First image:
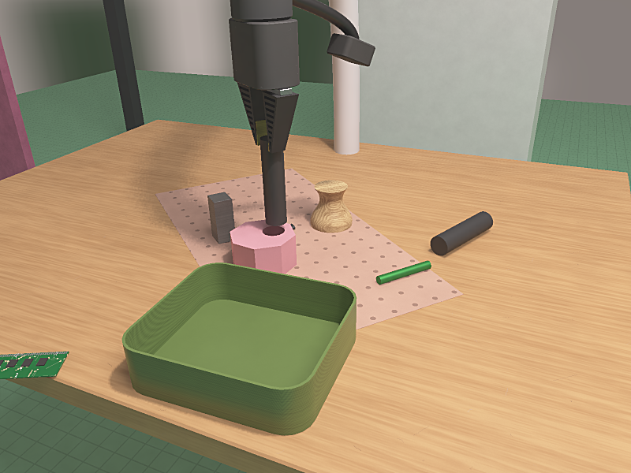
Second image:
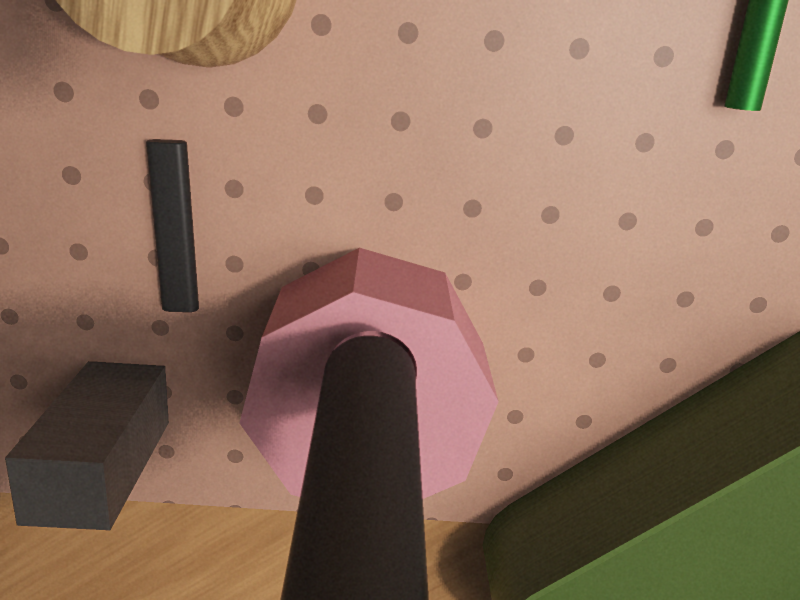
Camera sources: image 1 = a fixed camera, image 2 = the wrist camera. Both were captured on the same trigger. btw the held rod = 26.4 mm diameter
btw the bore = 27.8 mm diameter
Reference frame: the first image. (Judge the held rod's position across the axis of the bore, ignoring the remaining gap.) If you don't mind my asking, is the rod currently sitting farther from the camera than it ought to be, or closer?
farther

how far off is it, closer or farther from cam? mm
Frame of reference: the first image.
farther, 2.3 mm

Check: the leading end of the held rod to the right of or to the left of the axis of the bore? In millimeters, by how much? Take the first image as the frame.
4.1 mm right

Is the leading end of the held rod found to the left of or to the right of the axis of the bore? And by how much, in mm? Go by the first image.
4.1 mm right

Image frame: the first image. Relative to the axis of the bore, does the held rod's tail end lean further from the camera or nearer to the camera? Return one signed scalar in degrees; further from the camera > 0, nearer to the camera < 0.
0

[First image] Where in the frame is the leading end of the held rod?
[276, 221]

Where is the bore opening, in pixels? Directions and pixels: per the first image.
[273, 230]

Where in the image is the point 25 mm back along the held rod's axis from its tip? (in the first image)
[275, 202]

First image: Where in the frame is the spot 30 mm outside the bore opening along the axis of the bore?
[272, 208]

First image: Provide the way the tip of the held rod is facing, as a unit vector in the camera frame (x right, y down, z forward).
[0.02, 0.89, 0.46]

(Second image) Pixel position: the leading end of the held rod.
[369, 376]

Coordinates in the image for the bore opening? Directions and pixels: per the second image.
[372, 371]

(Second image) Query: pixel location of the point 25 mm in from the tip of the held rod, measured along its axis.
[366, 424]

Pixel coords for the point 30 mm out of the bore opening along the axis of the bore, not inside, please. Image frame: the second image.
[368, 425]

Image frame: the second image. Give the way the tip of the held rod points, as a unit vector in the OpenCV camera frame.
[-0.01, -0.38, 0.92]

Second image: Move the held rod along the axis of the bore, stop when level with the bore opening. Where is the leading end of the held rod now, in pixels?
[370, 358]

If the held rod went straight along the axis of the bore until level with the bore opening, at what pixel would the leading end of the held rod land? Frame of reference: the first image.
[276, 229]
